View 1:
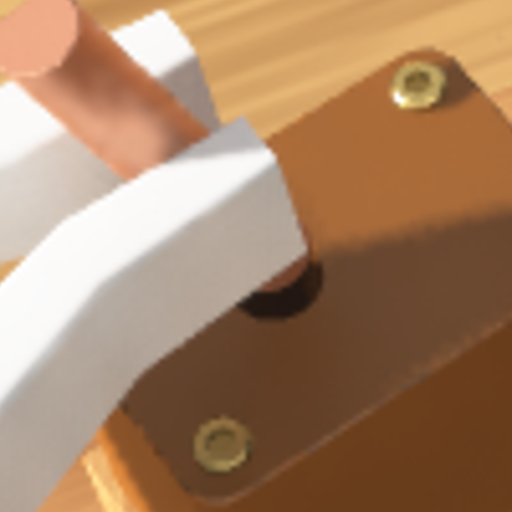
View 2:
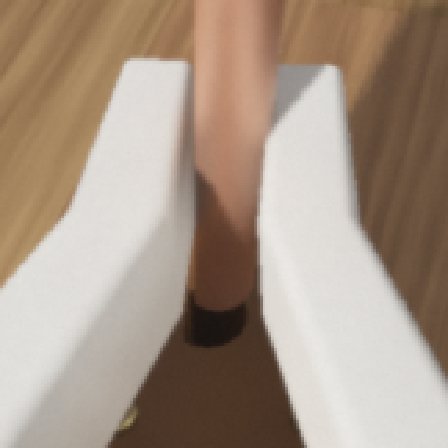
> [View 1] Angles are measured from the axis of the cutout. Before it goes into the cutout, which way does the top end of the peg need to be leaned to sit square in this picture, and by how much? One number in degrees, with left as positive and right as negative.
-13°

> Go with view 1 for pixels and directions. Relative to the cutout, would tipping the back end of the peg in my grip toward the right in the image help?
Yes

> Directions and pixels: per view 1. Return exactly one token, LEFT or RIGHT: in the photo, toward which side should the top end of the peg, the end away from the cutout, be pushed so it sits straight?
RIGHT

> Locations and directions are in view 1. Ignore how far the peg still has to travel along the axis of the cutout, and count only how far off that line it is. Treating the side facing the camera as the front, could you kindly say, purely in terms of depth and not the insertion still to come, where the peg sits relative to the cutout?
In front of it

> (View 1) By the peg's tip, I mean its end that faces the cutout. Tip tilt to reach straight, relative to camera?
10° toward the camera.
